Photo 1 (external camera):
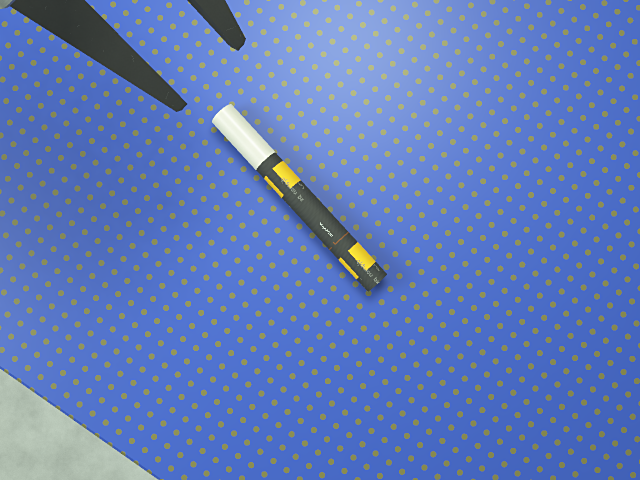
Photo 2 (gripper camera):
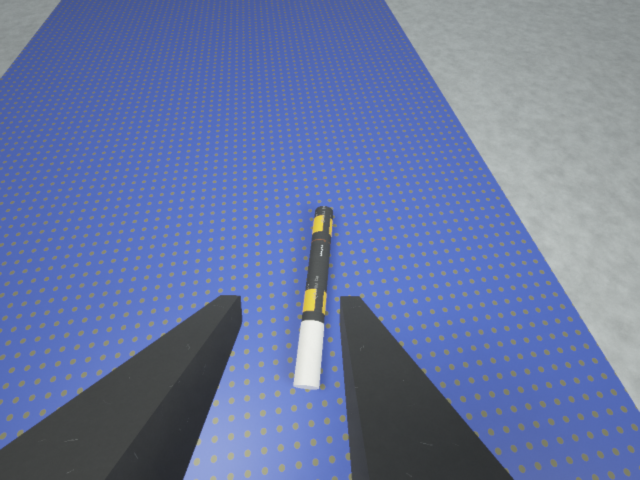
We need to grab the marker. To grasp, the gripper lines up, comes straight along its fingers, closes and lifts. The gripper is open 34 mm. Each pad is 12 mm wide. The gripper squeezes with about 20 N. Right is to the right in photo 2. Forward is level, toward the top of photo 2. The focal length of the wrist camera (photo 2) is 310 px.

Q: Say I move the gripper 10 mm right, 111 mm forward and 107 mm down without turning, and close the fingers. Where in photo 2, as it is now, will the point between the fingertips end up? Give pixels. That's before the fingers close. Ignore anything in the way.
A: [319, 227]

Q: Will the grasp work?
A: Yes.
